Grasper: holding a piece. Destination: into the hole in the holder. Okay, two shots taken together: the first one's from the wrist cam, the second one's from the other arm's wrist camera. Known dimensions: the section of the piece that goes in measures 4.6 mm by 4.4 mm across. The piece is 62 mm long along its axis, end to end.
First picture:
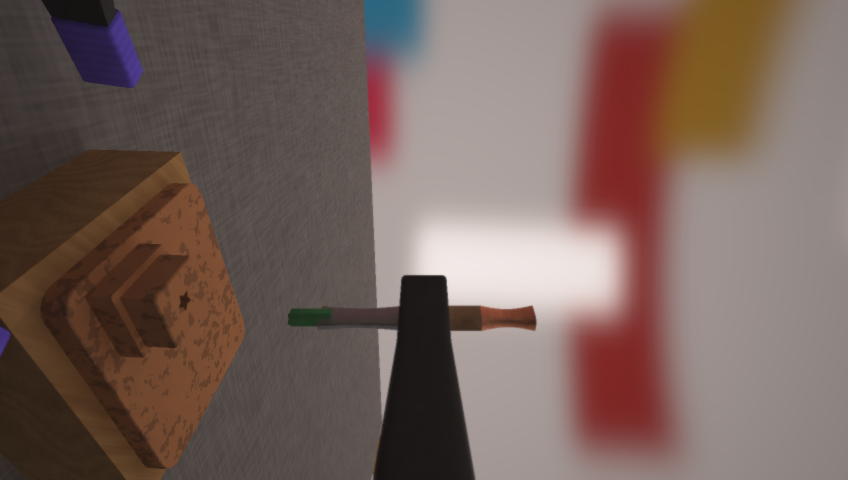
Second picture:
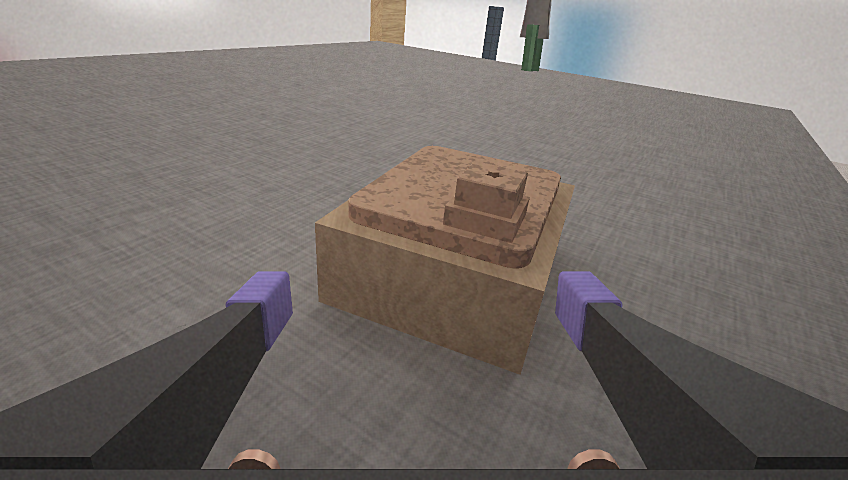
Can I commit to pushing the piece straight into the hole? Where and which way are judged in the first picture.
Not yet. Swing the piece's tail end 3° toward the bottom of the picture and 3° toward the viewer, pivoting on its tip. Shift the piece 3.1 mm toward the top of the picture and 3.0 mm away from the viewer. Then guide it straight in.
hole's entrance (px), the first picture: [184, 301]
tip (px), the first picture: [289, 318]
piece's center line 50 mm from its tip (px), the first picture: [486, 318]
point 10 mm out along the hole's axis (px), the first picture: [221, 302]
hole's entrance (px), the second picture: [494, 174]
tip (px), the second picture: [529, 70]
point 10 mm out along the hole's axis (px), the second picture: [500, 142]
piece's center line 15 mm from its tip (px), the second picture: [538, 4]
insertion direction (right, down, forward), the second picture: [-0.09, 0.86, 0.50]
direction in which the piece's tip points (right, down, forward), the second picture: [-0.03, 0.88, 0.48]
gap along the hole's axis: 30.0 mm
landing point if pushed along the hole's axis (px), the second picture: [508, 177]
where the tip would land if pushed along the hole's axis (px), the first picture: [176, 312]
